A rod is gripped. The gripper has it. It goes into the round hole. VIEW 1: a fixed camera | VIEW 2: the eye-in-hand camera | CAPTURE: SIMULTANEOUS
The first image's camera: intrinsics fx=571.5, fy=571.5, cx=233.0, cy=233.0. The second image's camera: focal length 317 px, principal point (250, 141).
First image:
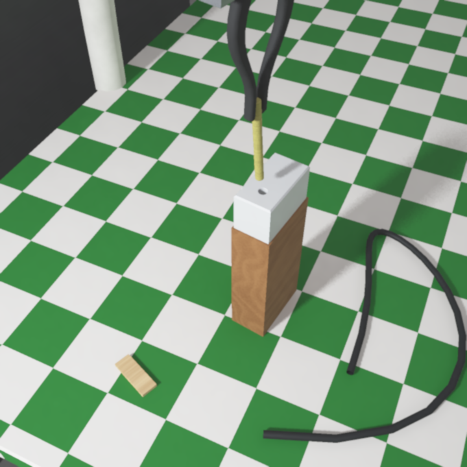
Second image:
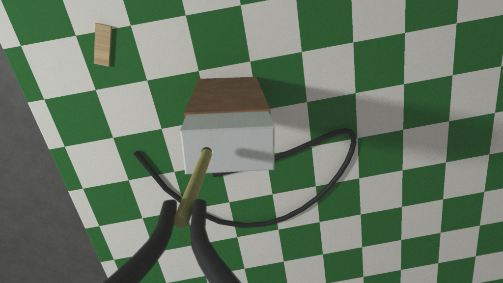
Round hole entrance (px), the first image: (262, 191)
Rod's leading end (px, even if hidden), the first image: (259, 178)
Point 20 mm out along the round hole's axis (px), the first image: (263, 171)
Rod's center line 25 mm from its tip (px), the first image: (258, 153)
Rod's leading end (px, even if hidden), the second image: (207, 153)
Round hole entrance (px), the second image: (206, 152)
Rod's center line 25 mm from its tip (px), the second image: (200, 171)
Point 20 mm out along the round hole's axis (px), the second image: (204, 165)
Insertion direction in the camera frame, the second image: [-0.07, -0.38, 0.92]
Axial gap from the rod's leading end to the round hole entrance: 10.2 mm
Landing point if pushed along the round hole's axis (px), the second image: (207, 146)
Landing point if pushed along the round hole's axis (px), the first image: (259, 188)
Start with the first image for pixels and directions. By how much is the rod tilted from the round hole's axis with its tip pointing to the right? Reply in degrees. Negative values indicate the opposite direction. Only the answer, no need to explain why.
3
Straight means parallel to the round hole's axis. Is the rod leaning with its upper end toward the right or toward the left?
Its upper end is leaning toward the left.
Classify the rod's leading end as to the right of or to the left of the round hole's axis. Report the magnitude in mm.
Left, 2.8 mm
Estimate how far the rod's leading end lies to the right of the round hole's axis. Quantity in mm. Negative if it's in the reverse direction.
-2.8
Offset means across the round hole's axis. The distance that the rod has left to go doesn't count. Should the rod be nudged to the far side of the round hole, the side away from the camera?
No
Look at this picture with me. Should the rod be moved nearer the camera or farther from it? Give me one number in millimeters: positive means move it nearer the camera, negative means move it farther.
+2.7 mm
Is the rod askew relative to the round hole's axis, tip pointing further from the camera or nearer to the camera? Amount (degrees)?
Further, 4 degrees
